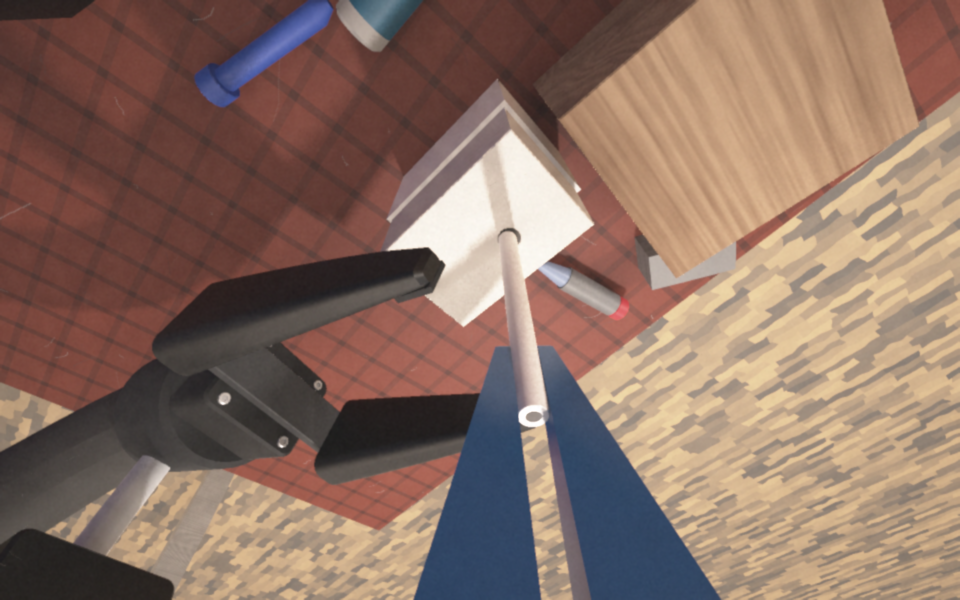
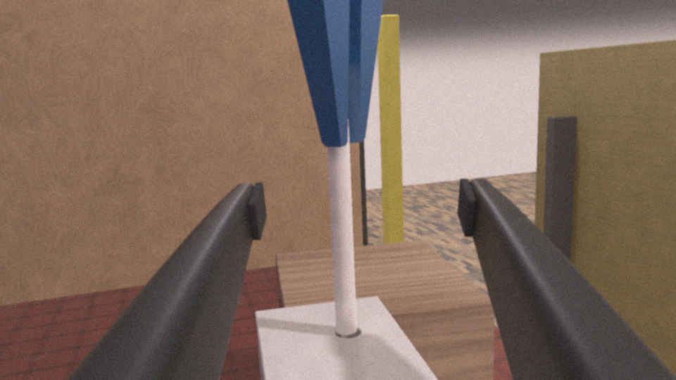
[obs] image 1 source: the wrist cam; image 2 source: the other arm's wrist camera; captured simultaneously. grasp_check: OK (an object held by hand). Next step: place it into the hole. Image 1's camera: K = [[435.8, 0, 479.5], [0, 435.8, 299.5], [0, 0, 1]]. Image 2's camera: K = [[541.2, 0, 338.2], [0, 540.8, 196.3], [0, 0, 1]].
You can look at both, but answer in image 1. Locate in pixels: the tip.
(507, 239)
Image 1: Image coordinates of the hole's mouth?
(509, 238)
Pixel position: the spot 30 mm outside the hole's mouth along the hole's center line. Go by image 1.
(515, 276)
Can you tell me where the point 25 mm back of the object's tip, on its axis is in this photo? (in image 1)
(512, 270)
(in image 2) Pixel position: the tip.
(346, 330)
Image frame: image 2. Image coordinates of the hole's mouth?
(347, 331)
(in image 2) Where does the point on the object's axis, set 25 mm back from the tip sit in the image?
(343, 264)
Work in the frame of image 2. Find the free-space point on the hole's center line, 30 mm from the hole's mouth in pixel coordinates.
(344, 253)
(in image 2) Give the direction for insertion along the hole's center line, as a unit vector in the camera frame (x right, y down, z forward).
[0.05, 0.98, 0.21]
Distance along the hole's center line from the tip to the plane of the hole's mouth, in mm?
1.0 mm
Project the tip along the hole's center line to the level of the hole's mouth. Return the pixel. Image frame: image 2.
(346, 332)
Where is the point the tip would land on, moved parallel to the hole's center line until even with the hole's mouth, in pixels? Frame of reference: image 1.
(507, 238)
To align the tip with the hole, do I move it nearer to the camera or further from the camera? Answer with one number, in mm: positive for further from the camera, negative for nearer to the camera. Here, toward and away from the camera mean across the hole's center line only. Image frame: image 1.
0.2
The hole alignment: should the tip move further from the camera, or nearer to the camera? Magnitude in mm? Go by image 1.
0.2 mm further
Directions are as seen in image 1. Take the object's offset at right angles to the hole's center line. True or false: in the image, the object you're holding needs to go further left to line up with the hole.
False
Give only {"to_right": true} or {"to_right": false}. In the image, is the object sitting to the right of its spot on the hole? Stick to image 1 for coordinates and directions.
{"to_right": false}
